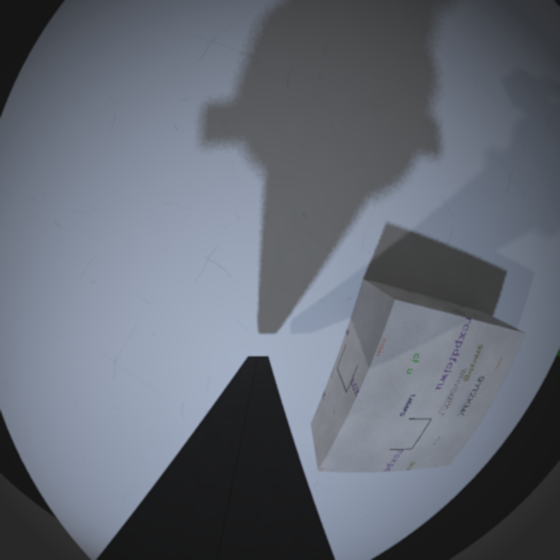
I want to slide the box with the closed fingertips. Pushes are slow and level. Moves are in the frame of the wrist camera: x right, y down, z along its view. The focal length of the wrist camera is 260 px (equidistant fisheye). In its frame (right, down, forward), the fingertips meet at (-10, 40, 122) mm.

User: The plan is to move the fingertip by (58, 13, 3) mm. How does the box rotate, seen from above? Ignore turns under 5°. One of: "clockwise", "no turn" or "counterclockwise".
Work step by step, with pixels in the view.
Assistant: The push goes from (258, 361) to (370, 379).
In the view, it goes mostly right.
The center of mass is at (419, 388). Projected to the push's height, it's at (416, 385).
The push's line passes through the center of mass.
Pushing right, through the center of mass, slides it with almost no turn.
Answer: no turn
